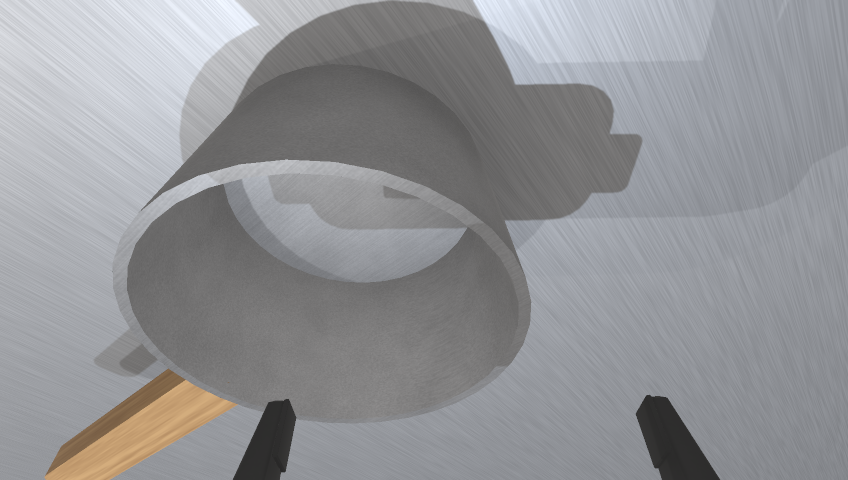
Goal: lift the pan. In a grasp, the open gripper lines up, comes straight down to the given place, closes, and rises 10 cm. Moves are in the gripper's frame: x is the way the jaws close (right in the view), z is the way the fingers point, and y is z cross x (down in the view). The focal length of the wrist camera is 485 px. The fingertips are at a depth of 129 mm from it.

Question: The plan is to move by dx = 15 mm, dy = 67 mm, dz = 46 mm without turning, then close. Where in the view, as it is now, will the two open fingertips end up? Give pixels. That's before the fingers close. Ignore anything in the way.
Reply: [380, 385] and [595, 382]

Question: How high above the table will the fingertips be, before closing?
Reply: 43 mm

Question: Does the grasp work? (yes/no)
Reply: no

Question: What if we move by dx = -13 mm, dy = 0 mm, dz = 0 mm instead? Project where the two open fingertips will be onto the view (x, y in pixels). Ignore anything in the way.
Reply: [244, 408] and [591, 404]

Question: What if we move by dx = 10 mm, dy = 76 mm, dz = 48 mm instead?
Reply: [371, 392] and [578, 390]

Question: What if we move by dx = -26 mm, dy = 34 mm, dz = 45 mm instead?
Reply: [265, 341] and [506, 338]

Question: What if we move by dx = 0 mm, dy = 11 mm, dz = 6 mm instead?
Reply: [304, 406] and [622, 403]
